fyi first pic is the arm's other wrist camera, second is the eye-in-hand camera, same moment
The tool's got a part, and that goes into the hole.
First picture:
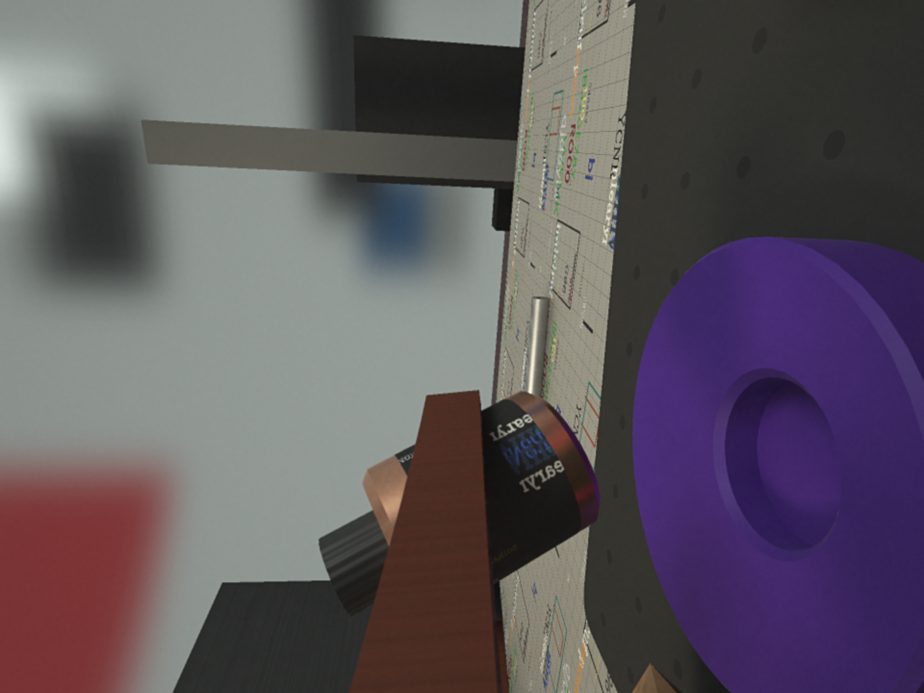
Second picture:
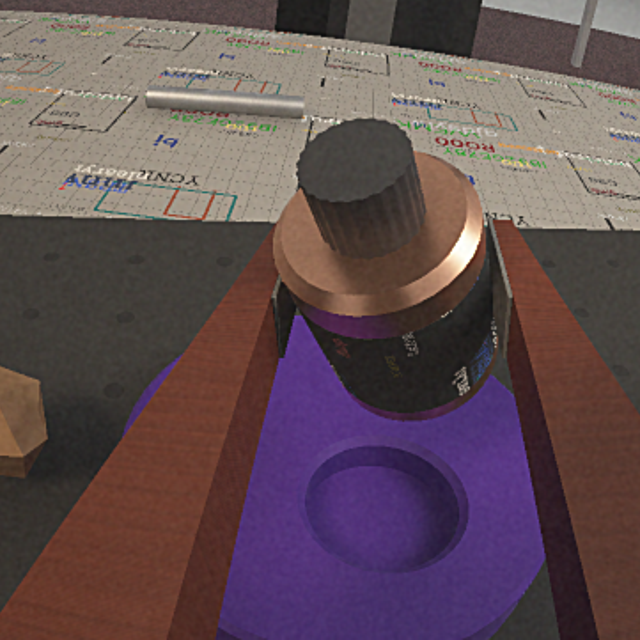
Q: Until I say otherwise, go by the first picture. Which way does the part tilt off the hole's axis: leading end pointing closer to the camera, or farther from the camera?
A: farther
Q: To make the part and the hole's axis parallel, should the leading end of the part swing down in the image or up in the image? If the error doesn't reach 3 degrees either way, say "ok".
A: down
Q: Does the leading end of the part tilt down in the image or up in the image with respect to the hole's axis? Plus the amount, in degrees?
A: 27 degrees up
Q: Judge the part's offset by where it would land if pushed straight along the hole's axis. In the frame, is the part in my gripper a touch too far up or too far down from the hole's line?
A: up
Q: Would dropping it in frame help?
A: Yes
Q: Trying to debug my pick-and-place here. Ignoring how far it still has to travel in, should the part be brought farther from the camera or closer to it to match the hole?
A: Closer
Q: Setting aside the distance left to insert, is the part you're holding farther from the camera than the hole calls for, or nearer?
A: Farther
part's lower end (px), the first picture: (559,452)
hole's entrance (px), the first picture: (765,461)
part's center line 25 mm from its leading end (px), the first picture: (460,507)
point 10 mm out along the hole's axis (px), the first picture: (723,461)
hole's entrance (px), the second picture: (384,499)
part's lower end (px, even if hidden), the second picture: (416,350)
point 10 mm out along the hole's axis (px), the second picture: (390,475)
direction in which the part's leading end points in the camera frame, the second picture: [0.17, 0.65, 0.74]
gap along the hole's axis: 46 mm
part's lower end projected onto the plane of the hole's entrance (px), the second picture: (383,488)
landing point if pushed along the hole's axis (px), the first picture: (756,452)
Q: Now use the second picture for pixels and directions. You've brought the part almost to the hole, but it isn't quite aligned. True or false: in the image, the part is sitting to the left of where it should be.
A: True
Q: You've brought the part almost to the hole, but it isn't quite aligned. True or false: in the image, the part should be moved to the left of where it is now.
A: False
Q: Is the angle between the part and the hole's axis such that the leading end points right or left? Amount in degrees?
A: 15 degrees right
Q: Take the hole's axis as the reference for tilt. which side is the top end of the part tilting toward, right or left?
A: left
